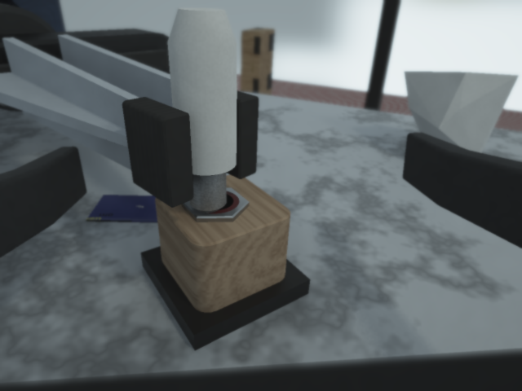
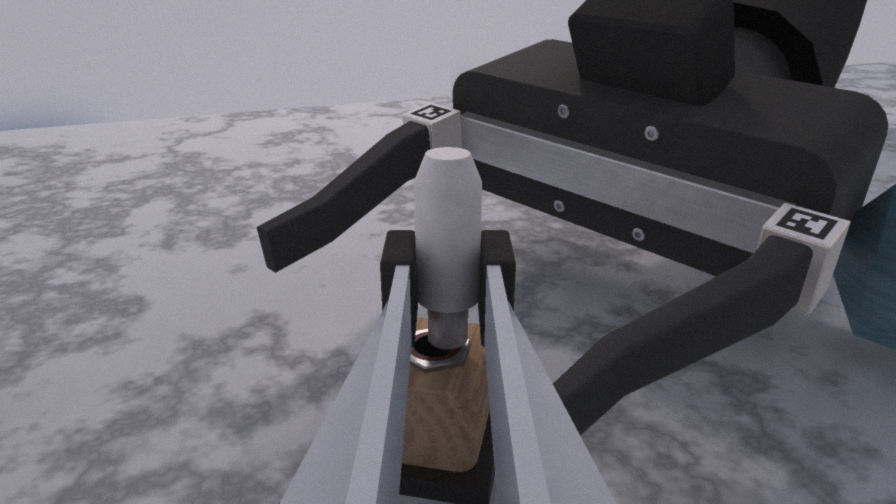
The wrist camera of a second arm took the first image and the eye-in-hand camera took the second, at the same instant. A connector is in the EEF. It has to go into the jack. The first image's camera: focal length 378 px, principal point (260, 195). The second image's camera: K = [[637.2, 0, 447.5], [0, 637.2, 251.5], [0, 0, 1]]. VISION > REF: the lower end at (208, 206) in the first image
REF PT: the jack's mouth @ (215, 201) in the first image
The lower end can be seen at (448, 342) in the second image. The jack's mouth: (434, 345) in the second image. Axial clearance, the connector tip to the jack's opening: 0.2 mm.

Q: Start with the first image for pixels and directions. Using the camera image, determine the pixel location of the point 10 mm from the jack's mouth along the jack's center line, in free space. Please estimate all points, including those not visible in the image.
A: (214, 171)
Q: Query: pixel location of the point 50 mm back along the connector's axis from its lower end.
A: (201, 18)
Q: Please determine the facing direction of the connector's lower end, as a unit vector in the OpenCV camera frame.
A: [-0.04, 0.87, 0.49]
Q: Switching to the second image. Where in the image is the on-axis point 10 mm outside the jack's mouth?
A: (433, 312)
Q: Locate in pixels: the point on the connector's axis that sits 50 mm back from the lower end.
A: (448, 161)
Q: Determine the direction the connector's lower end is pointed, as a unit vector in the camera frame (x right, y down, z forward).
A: [0.00, 0.91, 0.42]
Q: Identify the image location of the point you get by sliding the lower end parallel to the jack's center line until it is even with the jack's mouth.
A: (448, 343)
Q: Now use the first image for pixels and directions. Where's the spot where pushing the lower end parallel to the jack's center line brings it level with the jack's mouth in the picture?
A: (208, 206)
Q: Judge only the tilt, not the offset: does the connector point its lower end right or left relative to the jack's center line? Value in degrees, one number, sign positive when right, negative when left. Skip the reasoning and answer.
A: 0.0
